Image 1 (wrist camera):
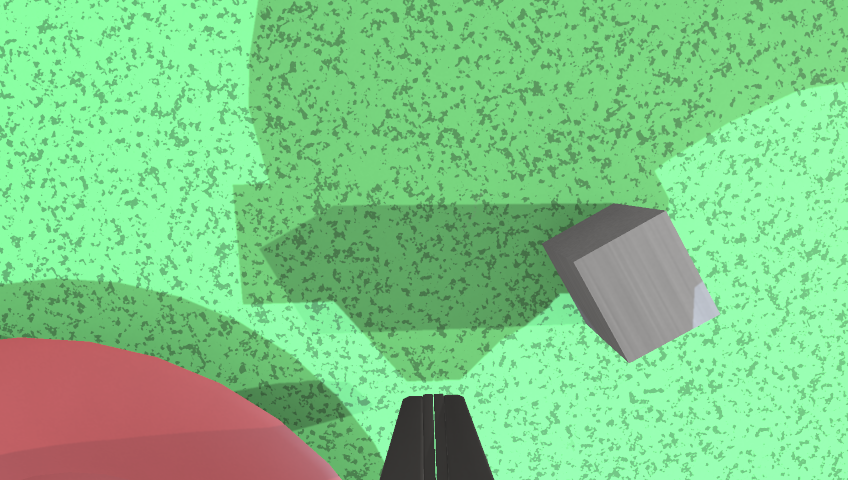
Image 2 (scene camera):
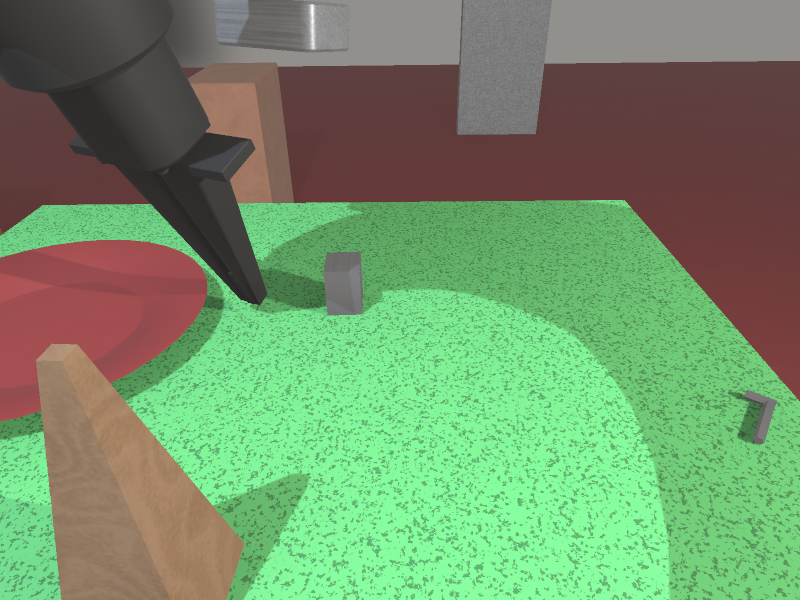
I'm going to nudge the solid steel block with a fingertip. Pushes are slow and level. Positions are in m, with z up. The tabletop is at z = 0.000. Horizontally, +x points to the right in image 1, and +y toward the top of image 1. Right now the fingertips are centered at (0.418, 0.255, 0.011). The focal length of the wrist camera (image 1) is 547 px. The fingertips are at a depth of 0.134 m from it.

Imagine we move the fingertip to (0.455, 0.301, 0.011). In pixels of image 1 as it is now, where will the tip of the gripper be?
(589, 217)

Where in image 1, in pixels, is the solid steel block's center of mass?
(620, 274)

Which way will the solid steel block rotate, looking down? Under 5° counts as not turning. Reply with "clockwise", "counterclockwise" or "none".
clockwise

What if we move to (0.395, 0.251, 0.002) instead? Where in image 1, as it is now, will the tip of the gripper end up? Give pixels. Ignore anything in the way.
(345, 403)
